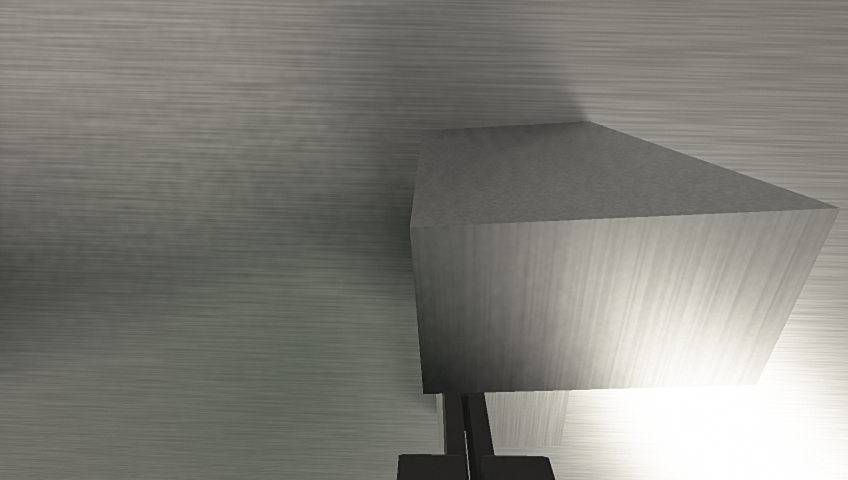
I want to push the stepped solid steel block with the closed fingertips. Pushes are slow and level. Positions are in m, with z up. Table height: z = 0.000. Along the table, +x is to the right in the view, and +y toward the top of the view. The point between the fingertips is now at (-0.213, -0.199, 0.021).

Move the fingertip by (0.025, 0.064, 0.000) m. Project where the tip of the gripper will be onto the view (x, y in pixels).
(575, 183)

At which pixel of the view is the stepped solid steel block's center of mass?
(515, 284)

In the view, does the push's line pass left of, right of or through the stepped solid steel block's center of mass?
Through it

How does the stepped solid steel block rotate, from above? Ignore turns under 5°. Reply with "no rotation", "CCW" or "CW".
no rotation

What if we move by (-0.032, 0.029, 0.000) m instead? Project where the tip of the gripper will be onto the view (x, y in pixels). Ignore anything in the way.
(352, 299)

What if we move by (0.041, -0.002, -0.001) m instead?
(586, 380)
